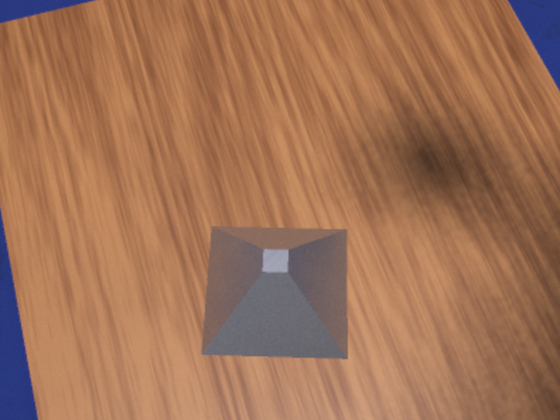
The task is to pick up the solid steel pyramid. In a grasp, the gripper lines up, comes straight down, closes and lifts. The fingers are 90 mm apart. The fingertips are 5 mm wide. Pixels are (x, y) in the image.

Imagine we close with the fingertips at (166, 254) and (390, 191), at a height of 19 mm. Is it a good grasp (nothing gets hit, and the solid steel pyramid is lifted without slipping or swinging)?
No.
